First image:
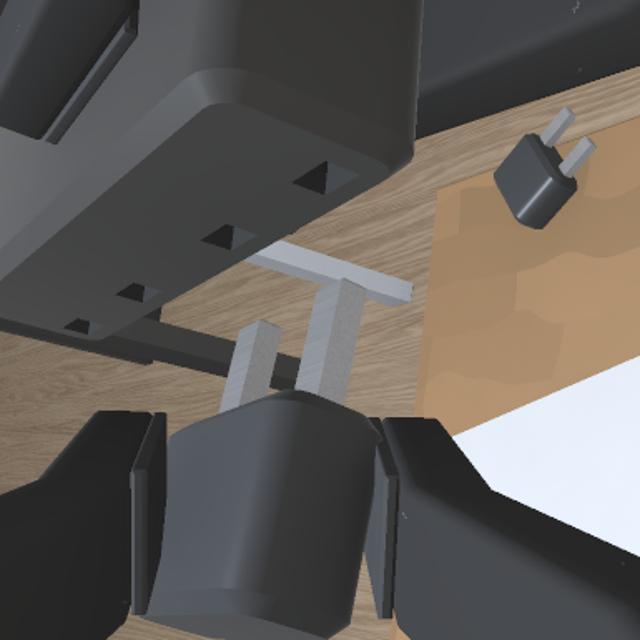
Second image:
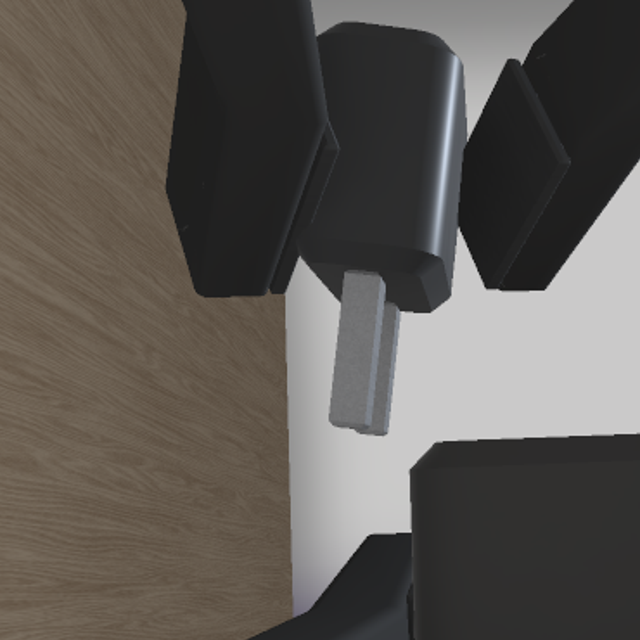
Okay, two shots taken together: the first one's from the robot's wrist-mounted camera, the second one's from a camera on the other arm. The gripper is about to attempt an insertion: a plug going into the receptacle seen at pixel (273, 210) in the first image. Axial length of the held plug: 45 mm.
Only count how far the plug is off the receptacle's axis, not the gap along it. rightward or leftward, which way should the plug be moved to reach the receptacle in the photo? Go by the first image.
leftward

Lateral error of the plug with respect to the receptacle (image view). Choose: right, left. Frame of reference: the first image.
Right

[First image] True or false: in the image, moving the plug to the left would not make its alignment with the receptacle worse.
True

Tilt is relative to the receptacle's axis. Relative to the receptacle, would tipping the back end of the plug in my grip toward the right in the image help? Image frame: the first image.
Yes

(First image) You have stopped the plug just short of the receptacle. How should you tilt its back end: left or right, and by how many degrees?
Right, 7°

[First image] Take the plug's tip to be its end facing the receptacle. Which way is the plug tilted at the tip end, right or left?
Right

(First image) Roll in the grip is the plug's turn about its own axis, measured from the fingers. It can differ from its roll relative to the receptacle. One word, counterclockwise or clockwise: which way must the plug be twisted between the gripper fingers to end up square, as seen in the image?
counterclockwise

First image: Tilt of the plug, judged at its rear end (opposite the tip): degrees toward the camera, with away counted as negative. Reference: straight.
4°

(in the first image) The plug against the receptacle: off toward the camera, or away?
away

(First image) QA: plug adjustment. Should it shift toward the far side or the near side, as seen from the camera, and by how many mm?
Near side, 25.5 mm

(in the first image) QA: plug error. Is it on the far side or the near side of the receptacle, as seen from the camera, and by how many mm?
Far side, 25.5 mm

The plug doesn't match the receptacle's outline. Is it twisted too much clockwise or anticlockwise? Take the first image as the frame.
anticlockwise

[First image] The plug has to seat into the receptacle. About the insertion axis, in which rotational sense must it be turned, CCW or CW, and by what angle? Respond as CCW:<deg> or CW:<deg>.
CW:2

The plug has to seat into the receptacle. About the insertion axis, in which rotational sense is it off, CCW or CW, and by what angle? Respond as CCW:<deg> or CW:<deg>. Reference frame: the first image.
CCW:2
